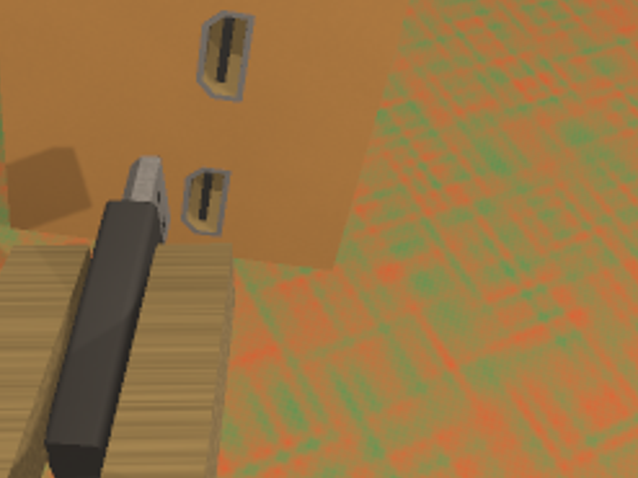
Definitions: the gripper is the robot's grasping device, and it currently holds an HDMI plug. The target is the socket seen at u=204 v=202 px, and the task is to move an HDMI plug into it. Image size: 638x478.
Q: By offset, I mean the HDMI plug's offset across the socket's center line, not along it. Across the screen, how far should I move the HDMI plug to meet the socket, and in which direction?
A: 8 mm to the right

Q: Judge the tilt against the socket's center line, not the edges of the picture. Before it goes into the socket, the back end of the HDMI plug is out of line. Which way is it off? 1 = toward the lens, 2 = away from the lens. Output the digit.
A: 2

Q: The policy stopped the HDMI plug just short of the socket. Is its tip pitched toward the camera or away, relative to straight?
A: Its tip is pitched toward the camera.

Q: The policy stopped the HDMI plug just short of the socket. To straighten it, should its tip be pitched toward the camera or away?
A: Its tip should be pitched away from the camera.

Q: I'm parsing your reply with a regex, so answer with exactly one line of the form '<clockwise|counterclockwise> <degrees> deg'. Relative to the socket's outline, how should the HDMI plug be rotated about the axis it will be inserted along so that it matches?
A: clockwise 9.0 deg

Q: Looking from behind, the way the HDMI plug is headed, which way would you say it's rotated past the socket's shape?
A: Counterclockwise.

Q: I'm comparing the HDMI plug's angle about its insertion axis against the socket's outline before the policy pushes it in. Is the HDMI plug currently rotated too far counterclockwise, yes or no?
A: Yes.

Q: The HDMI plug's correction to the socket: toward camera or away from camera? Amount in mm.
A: Away from camera, 11 mm.

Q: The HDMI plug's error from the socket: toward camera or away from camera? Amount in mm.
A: Toward camera, 11 mm.

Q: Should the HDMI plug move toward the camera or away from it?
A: away
